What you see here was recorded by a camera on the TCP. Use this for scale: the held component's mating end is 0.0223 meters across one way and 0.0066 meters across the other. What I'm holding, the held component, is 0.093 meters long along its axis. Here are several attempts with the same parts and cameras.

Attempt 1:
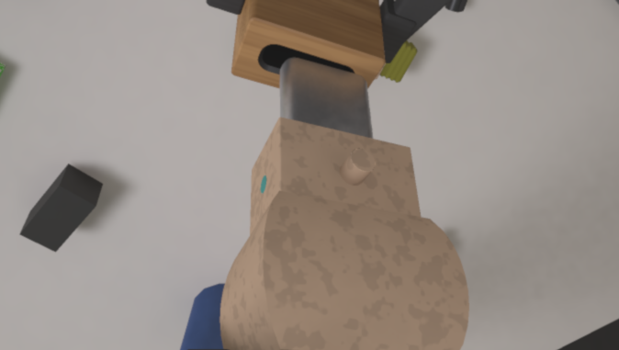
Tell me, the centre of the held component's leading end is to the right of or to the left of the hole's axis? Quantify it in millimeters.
4 mm right
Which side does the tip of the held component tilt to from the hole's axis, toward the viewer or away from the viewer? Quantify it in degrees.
2° toward
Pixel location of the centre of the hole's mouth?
x=307, y=68

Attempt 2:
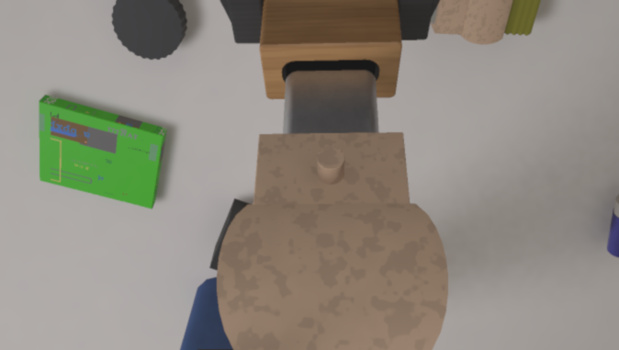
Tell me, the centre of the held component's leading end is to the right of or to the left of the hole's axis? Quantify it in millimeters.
0 mm
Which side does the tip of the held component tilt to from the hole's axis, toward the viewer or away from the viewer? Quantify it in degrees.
0°
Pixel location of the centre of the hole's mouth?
x=330, y=73

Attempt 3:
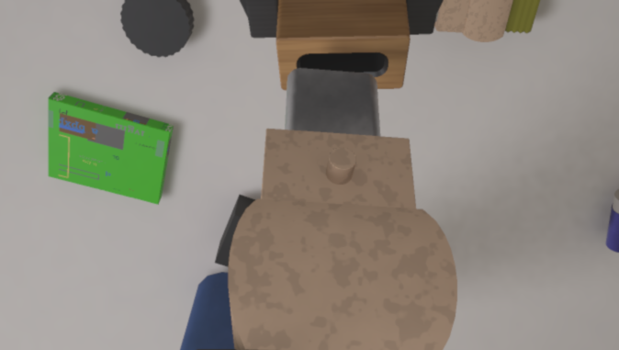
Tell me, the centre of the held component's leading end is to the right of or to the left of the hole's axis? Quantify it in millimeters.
3 mm left
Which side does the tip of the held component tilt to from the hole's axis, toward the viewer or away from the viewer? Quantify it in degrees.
0°
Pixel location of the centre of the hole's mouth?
x=342, y=65

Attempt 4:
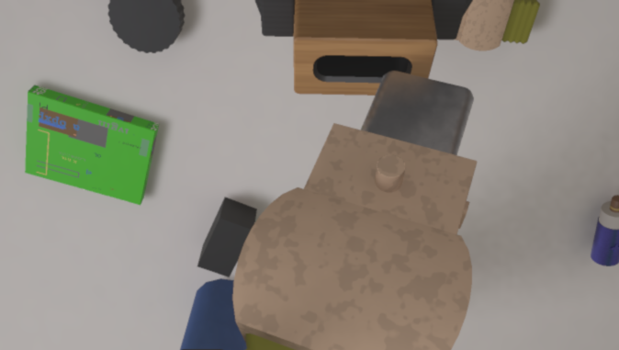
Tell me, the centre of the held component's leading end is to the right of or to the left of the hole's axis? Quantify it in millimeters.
15 mm right
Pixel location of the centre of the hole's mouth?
x=362, y=69

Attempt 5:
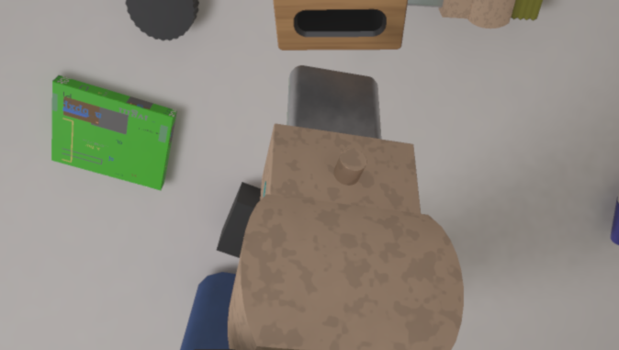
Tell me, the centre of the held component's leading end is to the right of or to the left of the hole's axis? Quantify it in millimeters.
1 mm left
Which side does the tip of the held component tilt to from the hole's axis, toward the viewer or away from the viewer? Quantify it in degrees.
0°
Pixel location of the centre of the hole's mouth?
x=339, y=23

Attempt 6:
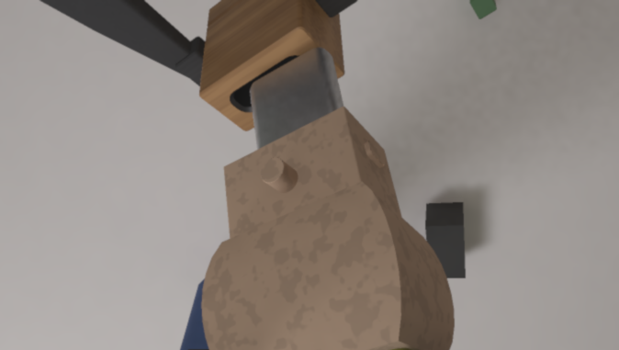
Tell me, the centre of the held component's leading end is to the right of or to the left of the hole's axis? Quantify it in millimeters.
5 mm right
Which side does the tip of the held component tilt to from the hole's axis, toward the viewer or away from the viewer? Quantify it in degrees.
4° toward
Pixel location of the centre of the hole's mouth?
x=270, y=85

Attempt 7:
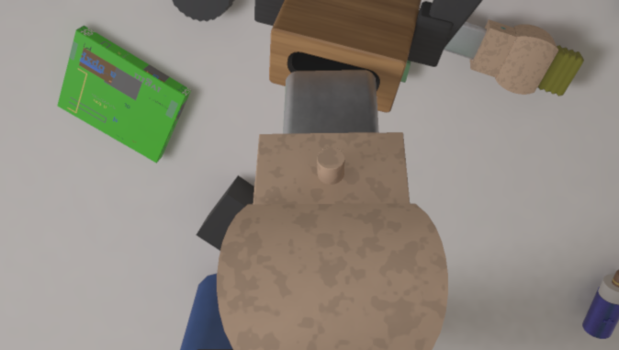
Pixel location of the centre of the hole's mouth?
x=333, y=73

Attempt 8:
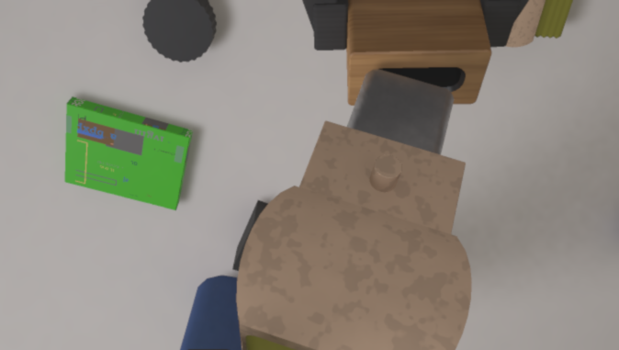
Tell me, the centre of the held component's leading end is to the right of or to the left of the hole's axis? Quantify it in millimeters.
2 mm left
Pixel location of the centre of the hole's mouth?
x=415, y=80
